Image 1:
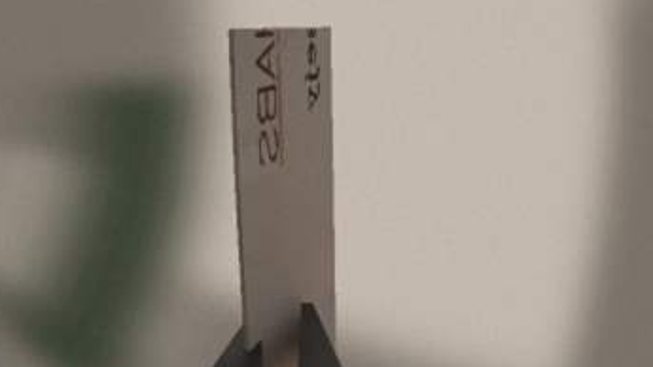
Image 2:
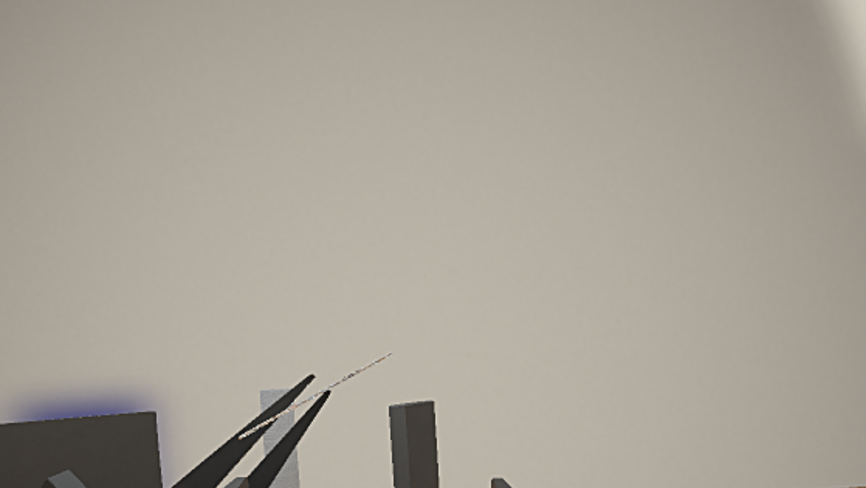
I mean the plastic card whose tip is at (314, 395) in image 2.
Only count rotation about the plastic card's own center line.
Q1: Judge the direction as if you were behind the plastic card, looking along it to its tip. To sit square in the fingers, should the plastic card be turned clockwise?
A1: yes
